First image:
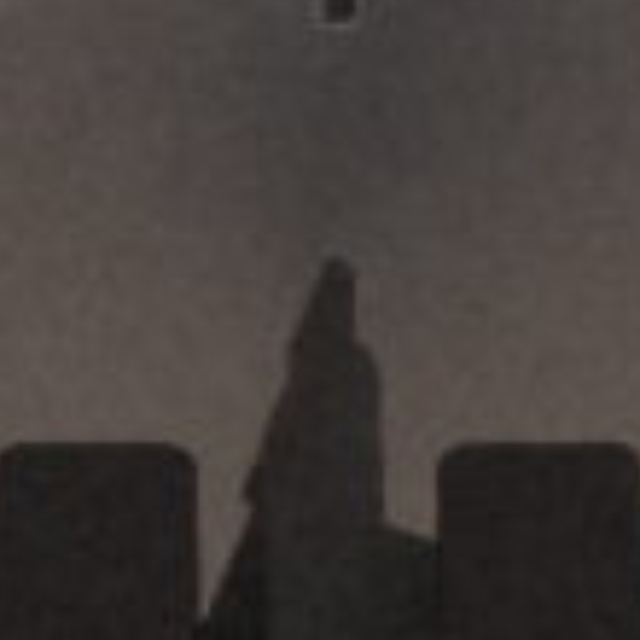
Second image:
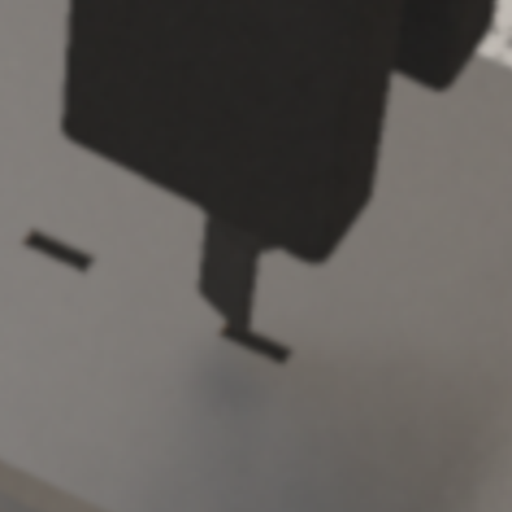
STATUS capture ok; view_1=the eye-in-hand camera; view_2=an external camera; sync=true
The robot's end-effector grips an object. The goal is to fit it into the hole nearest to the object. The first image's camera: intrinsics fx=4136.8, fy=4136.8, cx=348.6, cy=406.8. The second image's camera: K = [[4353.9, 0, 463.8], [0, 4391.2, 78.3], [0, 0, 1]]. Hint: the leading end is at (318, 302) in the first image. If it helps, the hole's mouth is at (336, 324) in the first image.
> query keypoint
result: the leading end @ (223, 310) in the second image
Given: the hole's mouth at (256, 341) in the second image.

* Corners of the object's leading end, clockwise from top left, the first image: (327, 252), (348, 259), (309, 351), (288, 344)
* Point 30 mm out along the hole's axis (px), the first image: (306, 617)
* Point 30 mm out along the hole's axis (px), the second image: (243, 61)
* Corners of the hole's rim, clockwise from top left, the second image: (229, 319), (292, 349), (282, 363), (219, 333)
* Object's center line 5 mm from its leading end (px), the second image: (228, 267)
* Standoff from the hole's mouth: 3.0 mm
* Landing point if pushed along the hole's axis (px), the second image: (224, 336)
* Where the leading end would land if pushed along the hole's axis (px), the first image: (321, 278)
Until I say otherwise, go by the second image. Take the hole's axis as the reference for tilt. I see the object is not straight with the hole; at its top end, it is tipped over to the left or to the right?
It is tipped to the right.
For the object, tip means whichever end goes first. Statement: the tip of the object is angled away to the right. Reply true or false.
false
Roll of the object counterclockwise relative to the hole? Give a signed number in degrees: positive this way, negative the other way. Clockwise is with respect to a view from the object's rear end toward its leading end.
-21.1
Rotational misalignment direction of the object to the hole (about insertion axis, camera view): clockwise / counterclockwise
clockwise
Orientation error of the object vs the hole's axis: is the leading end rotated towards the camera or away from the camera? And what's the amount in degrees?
Away, 0.9°
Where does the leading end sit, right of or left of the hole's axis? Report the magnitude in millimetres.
Left, 2.1 mm
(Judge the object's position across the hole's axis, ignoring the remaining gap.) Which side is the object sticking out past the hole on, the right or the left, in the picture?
left
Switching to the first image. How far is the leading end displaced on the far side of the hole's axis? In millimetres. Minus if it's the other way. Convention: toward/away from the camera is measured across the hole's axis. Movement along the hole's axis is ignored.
-2.0
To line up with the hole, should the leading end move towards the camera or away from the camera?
Away
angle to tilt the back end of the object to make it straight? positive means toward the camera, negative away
+5.0°
